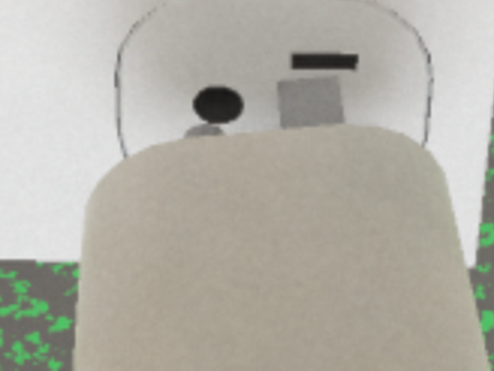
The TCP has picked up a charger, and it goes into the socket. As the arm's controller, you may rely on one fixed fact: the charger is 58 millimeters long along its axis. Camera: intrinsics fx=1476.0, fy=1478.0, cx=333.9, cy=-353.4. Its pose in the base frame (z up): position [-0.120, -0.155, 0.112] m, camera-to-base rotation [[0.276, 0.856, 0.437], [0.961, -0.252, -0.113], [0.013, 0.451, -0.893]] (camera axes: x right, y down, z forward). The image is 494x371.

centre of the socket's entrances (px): (273, 106)
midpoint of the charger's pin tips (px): (260, 133)
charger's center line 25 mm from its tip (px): (276, 333)
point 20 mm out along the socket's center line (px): (268, 261)
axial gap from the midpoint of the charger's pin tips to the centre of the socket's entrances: 3 mm
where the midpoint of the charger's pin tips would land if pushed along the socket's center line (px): (261, 114)
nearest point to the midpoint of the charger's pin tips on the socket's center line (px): (273, 125)
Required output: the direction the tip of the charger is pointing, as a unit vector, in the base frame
[0.01, -0.09, -1.00]
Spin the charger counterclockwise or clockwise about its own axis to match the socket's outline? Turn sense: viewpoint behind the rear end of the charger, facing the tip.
clockwise
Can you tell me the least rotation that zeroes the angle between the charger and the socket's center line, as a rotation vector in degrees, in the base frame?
[5, 0, 0]
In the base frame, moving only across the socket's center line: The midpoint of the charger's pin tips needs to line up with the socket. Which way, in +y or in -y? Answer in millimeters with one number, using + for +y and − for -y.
+2
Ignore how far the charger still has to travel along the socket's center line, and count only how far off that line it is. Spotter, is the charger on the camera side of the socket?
No
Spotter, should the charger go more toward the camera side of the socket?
Yes
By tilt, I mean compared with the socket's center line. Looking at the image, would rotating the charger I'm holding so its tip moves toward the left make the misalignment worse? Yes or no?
Yes
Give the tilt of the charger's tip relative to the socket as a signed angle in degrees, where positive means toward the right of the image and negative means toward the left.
-5°
